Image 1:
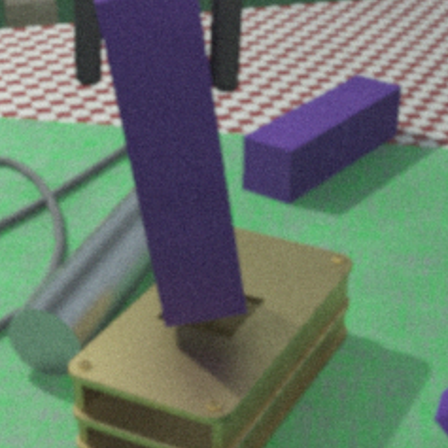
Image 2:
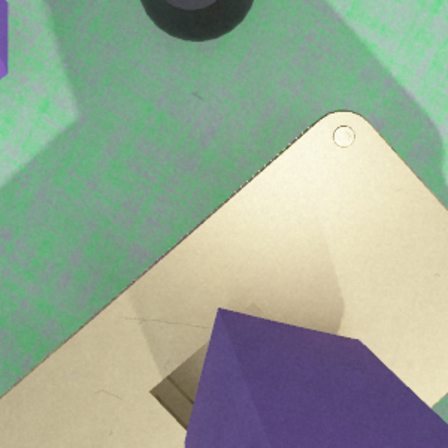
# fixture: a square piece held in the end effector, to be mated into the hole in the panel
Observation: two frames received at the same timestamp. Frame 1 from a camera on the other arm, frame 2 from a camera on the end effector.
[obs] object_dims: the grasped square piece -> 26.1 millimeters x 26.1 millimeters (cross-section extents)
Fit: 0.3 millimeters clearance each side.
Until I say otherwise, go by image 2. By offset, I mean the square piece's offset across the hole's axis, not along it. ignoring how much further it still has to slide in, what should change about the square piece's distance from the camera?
make it farther

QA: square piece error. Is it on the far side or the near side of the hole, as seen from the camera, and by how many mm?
Near side, 4 mm

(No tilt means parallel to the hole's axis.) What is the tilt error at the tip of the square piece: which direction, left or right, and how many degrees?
Left, 8°

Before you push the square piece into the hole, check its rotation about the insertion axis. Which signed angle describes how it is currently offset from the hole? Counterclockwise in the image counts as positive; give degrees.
+33°

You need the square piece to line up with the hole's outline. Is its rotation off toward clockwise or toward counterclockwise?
It's off toward counterclockwise.

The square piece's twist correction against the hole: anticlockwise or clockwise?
The twist correction is clockwise.

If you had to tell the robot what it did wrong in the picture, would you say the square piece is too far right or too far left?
I'd say it's too far right.

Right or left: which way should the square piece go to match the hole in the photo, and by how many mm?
Left, 4 mm

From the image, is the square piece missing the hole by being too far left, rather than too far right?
No
